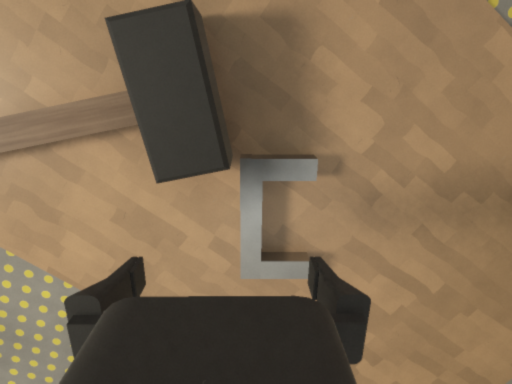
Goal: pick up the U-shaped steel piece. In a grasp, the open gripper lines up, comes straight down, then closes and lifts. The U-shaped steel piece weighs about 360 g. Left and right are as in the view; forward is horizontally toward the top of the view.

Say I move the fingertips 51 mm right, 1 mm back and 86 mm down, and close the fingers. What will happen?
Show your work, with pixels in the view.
Open fingertips: (243, 209) and (352, 210)
Their height above the table: 7 mm
Way in: a finger hits the U-shaped steel piece at (241, 203).
Answer: A finger hits the U-shaped steel piece on the way in.
